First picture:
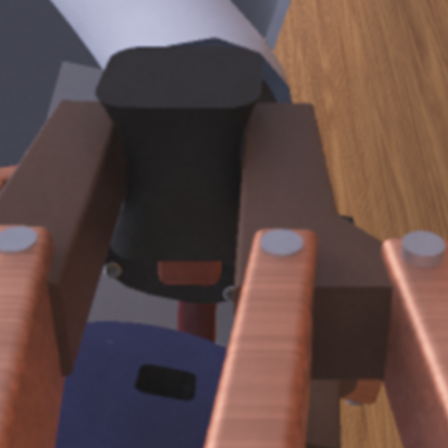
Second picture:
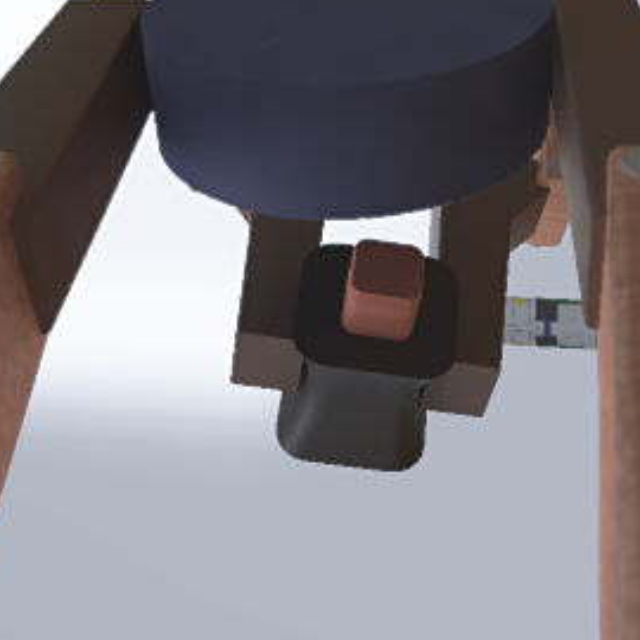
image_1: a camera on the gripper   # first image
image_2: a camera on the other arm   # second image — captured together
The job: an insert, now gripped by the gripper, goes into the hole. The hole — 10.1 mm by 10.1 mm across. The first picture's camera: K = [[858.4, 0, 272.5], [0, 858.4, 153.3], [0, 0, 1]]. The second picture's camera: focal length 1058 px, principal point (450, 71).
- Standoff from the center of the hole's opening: 22.0 mm
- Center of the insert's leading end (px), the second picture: (388, 268)
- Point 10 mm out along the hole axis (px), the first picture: (178, 328)

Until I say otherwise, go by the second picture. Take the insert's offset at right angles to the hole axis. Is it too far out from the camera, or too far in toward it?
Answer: Too far out from the camera, 2.1 mm.

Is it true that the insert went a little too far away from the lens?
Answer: Yes
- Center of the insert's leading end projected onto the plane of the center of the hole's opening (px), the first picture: (165, 388)
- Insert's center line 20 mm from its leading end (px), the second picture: (367, 352)
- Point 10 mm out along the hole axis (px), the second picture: (383, 199)
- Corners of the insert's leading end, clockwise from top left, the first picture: (166, 249), (221, 250), (218, 285), (159, 284)

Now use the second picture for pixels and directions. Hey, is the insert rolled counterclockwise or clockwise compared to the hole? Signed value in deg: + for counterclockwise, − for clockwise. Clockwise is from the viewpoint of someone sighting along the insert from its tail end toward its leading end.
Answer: 0
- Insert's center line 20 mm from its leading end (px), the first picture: (186, 160)
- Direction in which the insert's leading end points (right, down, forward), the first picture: [-0.01, 0.87, 0.50]
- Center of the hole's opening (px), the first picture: (166, 381)
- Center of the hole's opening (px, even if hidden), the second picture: (380, 129)
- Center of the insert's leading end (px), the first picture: (191, 267)
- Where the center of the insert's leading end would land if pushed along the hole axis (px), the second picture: (381, 121)

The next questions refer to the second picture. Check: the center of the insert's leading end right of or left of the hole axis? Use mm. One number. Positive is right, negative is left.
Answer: +0.2

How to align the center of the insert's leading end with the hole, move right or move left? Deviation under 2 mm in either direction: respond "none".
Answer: none

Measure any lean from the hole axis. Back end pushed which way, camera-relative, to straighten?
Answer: Toward the camera.

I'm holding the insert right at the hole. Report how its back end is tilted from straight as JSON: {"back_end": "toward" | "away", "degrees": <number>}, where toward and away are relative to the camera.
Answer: {"back_end": "away", "degrees": 18}

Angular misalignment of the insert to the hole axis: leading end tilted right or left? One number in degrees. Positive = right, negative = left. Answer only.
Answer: +10

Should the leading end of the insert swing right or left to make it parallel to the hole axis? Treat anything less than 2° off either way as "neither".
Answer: Left

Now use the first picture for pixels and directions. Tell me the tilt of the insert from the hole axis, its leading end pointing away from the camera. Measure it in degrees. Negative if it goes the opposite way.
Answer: +17
